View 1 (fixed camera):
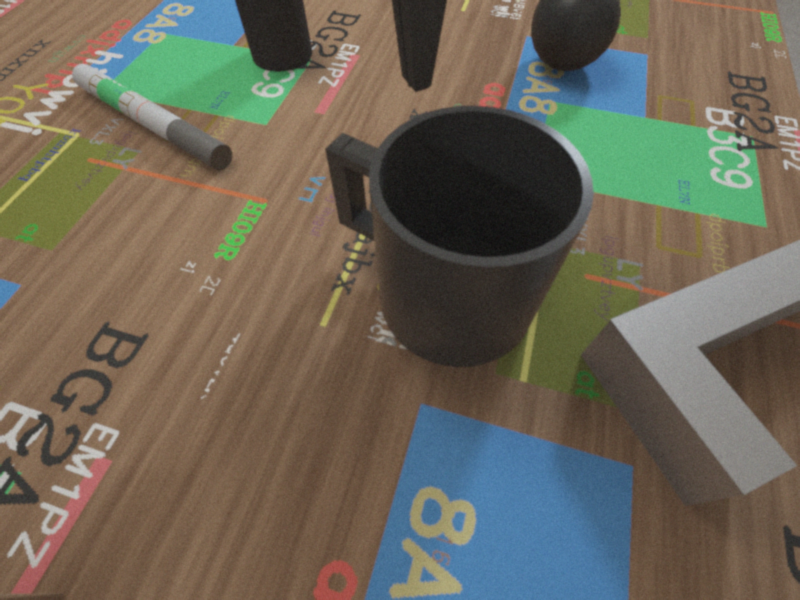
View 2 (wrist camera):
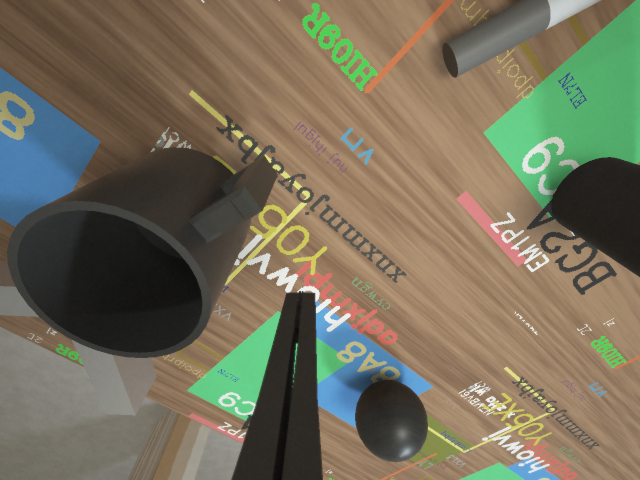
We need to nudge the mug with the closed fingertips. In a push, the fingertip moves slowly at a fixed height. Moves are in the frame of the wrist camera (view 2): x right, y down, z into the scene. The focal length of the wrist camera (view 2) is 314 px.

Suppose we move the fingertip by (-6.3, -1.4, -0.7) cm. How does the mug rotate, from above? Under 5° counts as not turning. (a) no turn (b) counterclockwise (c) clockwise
a

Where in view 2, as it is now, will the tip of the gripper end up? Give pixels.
(154, 268)

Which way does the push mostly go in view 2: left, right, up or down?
left

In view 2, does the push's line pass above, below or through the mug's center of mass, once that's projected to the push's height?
Through it
